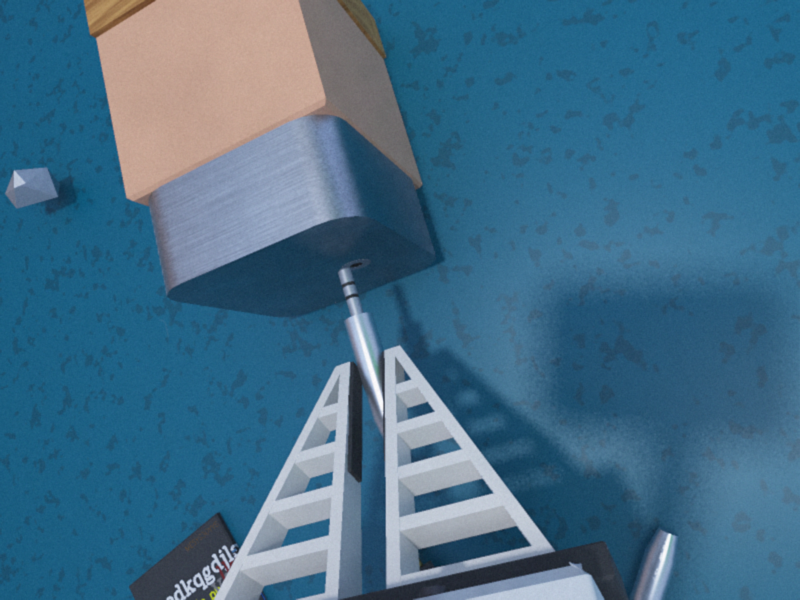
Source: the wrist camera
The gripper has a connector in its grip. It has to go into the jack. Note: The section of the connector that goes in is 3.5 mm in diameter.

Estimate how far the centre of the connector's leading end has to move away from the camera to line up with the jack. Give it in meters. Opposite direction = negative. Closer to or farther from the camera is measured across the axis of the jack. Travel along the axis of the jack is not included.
0.0087
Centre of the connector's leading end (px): [343, 269]
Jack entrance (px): [356, 264]
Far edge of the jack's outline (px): [356, 266]
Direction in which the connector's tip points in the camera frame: [-0.30, -0.93, 0.23]
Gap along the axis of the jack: 0.0030 m
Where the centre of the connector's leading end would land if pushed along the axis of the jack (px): [341, 259]
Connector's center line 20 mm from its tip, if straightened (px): [362, 339]
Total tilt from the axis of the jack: 2°
